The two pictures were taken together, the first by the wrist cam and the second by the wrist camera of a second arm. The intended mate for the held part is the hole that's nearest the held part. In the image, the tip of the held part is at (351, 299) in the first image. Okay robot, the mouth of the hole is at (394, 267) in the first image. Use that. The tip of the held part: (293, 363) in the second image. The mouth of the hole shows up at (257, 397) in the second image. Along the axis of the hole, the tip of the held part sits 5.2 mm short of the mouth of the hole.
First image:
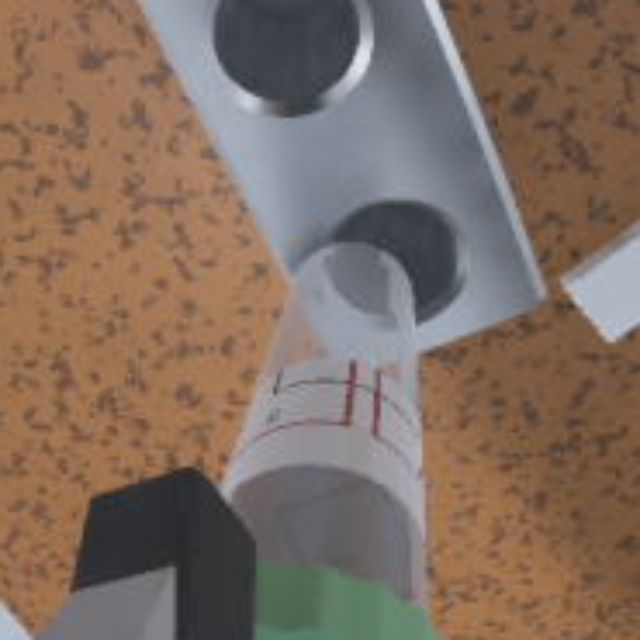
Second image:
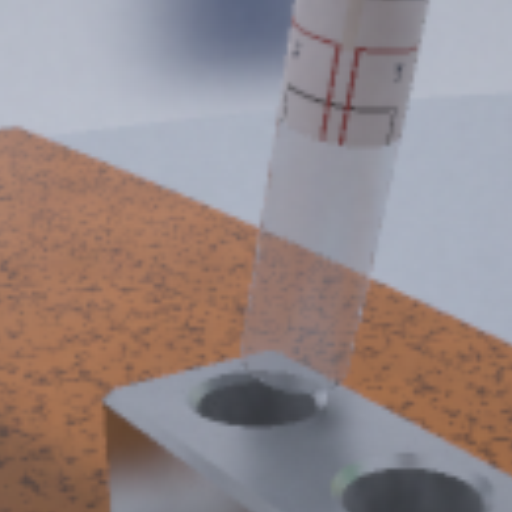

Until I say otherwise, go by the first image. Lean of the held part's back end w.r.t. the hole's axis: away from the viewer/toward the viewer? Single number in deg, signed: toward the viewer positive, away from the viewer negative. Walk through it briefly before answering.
If it were straight, the held part would be seen about 34° from end-on
It's seen about 19° from end-on
Its back end leans 34 - 19 = 15° toward the viewer, so its tip points away from the viewer
Final answer: 15
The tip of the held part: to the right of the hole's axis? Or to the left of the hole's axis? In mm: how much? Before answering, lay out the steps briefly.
Tip at (351, 299), hole at (394, 267)
Gap along the axis ≈ 5.2 mm
Pushed straight in, it lands at (349, 284)
Its miss has a component of 46.9 px to the left
Scale that way ≈ 5.44 px/mm
Offset = 46.9 / 5.44 = 8.6 mm
Final answer: 8.6 mm left
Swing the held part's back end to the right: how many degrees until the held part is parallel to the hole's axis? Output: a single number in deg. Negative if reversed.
4
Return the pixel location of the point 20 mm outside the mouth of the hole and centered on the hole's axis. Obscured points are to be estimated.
(406, 330)
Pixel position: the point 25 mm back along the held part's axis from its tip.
(344, 352)
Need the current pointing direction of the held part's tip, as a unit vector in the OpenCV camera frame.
[0.11, -0.20, 0.97]
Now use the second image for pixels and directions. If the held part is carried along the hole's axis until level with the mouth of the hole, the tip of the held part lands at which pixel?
(293, 387)
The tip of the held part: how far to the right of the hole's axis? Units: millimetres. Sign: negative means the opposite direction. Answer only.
7.3
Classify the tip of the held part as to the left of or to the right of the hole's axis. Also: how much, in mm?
7.3 mm right
